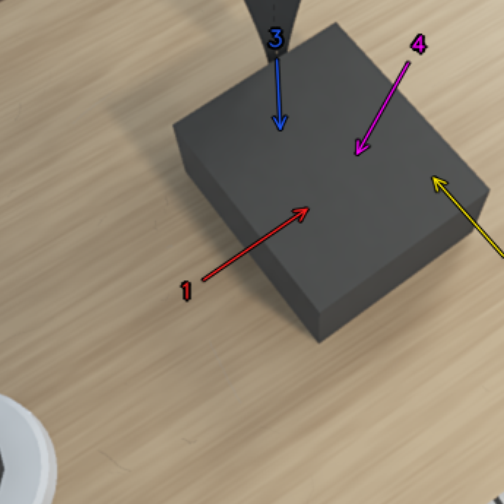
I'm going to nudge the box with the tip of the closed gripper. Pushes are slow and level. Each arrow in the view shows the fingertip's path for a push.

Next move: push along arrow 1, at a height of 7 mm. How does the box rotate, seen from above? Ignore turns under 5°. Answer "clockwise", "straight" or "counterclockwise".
straight
